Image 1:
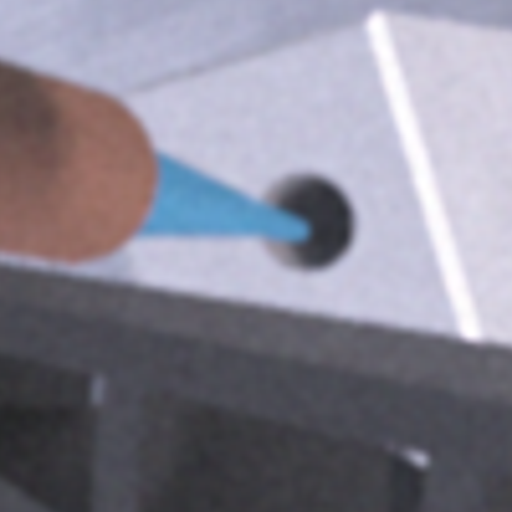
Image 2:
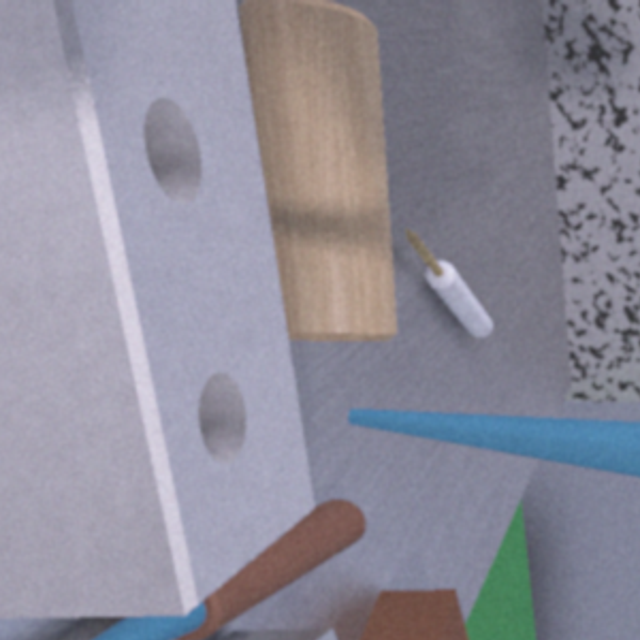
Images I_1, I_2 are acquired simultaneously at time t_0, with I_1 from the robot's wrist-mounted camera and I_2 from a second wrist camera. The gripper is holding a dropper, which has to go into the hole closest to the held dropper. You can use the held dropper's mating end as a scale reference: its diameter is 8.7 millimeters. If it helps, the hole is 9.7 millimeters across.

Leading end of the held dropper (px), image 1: [297, 230]
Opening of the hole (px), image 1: [304, 222]
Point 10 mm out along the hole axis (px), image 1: [265, 224]
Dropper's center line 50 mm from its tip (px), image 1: [62, 172]
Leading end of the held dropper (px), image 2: [351, 416]
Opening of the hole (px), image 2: [223, 418]
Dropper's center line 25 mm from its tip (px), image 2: [597, 444]
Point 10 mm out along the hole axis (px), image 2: [325, 419]
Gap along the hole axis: 14.3 mm
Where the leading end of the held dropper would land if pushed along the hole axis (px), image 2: [200, 414]
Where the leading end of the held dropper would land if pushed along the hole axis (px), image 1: [353, 226]
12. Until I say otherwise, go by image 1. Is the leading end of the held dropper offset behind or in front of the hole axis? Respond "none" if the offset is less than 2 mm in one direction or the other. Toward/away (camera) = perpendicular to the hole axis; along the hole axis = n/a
In front
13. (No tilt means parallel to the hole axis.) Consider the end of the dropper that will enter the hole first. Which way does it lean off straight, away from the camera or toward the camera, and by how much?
Away from the camera, 2°
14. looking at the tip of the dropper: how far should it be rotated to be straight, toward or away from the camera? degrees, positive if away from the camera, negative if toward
-2°
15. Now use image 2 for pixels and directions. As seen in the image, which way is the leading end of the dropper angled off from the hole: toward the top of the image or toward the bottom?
top
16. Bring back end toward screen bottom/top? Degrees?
Toward screen top, 6°
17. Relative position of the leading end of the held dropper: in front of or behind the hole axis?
In front
